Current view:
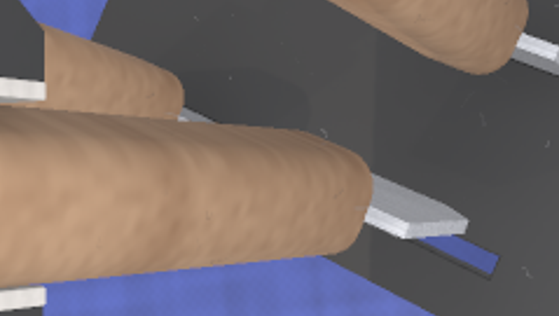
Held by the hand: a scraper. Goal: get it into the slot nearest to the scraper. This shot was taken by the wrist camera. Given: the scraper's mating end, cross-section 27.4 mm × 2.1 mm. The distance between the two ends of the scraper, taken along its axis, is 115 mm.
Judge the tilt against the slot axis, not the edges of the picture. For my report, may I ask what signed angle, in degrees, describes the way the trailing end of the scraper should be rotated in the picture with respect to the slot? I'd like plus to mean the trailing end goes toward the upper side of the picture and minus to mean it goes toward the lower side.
+6.2°
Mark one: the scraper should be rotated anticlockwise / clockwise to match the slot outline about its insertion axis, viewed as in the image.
clockwise
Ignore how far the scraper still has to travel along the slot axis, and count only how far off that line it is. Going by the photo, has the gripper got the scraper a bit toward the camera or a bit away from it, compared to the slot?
A bit away from the camera, 1 mm.
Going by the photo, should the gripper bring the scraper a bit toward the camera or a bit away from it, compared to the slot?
A bit toward the camera, 1 mm.
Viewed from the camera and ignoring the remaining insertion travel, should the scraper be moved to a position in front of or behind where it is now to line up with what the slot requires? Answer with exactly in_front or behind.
in_front
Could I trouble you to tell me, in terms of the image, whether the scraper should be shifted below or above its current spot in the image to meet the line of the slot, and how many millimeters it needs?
Below, 5 mm
